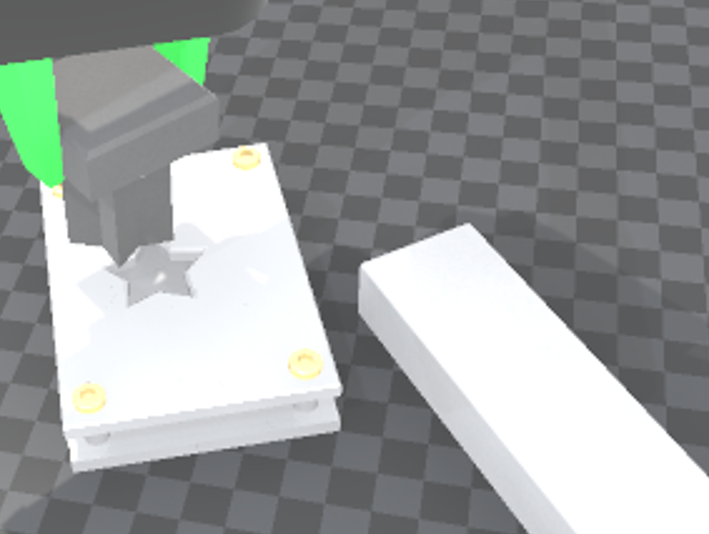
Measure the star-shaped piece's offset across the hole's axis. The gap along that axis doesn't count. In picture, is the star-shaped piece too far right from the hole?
No

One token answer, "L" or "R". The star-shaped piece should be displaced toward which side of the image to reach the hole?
R

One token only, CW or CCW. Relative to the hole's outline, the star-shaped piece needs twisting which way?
CW

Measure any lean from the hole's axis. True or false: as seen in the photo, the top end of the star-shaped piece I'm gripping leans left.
False
